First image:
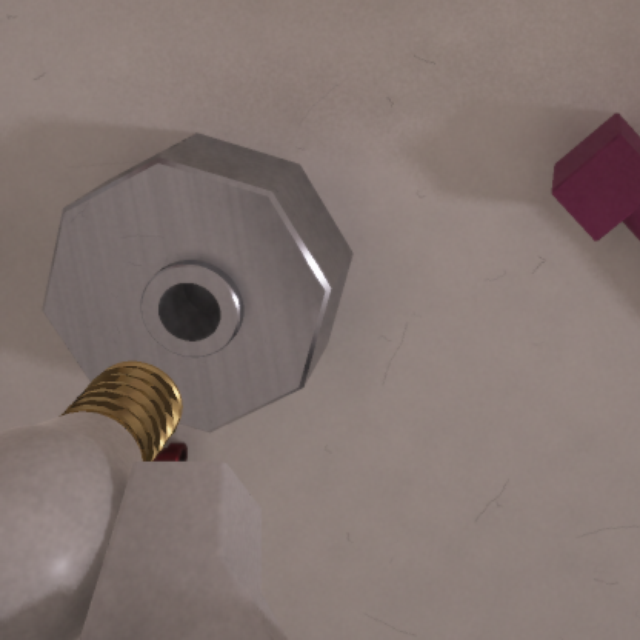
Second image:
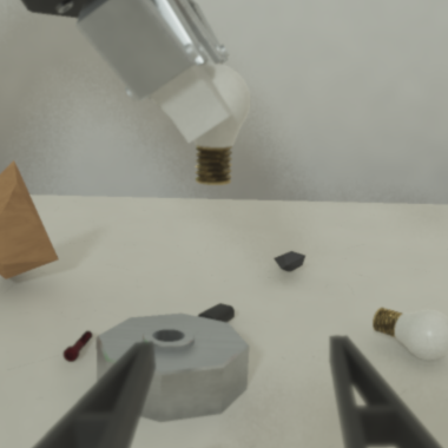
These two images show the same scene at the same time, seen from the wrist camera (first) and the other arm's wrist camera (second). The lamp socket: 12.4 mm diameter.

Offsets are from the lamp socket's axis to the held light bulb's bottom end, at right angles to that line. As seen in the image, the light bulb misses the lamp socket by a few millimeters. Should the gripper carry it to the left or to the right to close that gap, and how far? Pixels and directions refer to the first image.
To the left, 21.4 mm

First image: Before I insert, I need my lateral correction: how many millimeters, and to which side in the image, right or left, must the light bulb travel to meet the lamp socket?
21.4 mm, left

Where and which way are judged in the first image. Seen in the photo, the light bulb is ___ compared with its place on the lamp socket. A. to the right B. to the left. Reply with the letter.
A

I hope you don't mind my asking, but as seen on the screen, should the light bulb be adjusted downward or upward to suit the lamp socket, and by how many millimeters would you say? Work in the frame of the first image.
Downward, 18.8 mm

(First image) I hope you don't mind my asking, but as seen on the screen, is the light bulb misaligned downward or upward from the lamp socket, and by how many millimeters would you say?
Upward, 18.8 mm
